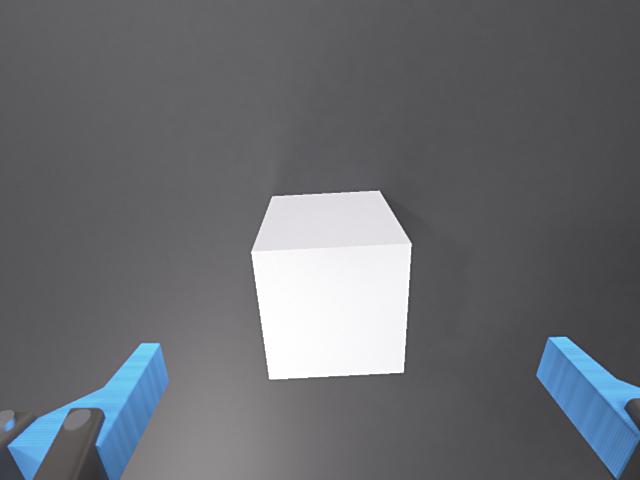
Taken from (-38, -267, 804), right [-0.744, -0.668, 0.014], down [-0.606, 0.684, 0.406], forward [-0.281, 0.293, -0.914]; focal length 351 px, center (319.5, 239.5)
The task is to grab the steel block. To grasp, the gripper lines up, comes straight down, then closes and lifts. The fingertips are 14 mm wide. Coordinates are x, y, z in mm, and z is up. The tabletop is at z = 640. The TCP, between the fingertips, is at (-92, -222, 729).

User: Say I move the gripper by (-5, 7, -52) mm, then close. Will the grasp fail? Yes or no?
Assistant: No
